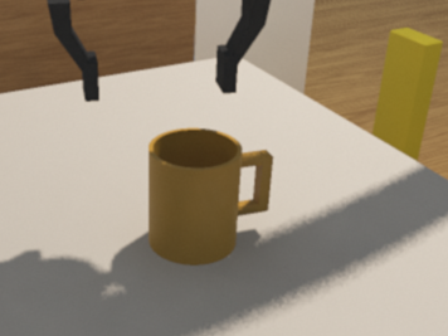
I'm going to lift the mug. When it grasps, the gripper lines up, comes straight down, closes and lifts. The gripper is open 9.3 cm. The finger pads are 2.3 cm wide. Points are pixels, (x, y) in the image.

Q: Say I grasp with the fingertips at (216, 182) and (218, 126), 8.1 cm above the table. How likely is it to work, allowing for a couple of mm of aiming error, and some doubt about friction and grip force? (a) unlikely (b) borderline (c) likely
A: c
